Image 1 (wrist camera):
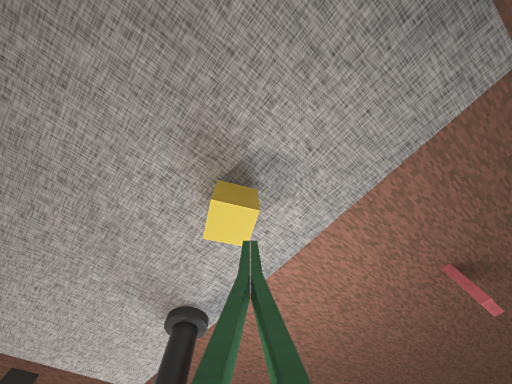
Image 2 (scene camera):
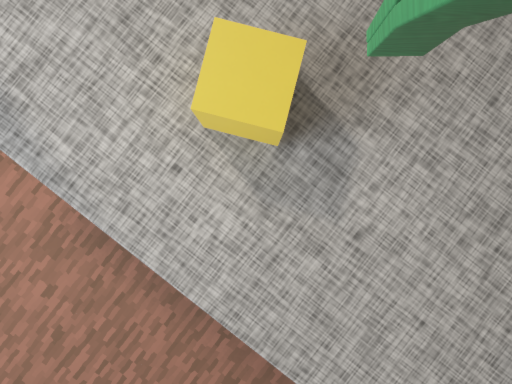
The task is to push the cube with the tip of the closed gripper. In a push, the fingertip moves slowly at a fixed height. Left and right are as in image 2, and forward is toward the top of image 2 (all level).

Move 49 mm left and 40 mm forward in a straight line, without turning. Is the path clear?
Yes
